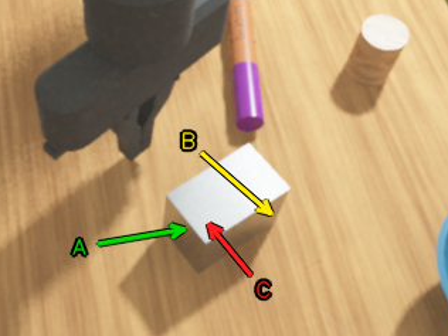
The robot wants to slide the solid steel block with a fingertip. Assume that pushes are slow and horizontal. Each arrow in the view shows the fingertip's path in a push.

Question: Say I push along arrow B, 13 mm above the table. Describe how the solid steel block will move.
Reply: It slides, and turns clockwise by about 55° (seen from above).
